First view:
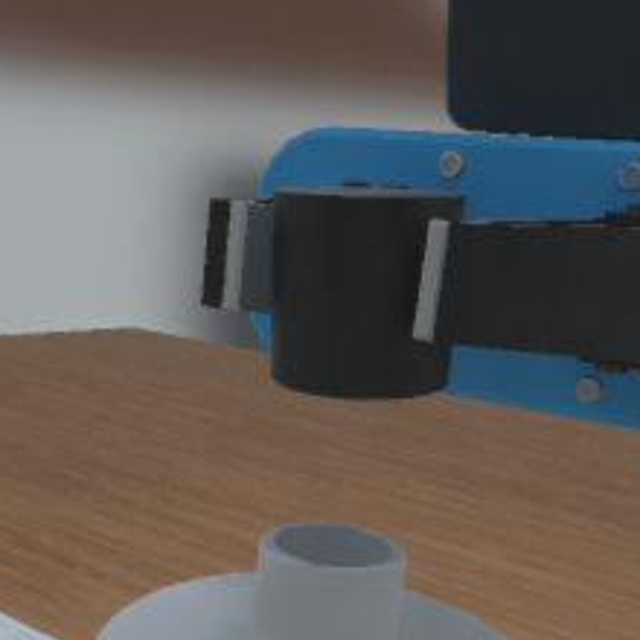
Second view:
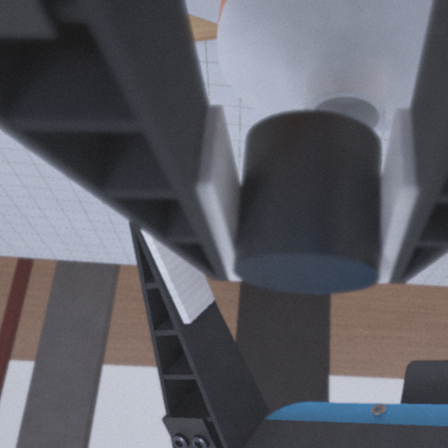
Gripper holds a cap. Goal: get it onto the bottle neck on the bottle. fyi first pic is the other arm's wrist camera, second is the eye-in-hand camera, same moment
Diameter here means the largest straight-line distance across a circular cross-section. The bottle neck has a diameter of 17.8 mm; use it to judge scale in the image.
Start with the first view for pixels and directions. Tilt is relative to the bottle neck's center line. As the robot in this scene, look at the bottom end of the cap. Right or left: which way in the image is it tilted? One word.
right

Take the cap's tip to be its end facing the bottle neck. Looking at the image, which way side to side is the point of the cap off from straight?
Right

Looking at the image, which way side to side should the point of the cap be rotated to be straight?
Left

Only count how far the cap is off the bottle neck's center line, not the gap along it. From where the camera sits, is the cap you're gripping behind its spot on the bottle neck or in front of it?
Behind

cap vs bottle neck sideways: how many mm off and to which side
0.8 mm, right

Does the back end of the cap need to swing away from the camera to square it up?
Yes

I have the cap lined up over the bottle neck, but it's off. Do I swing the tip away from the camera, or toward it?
Toward the camera.

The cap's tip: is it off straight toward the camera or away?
Away, by 4°.
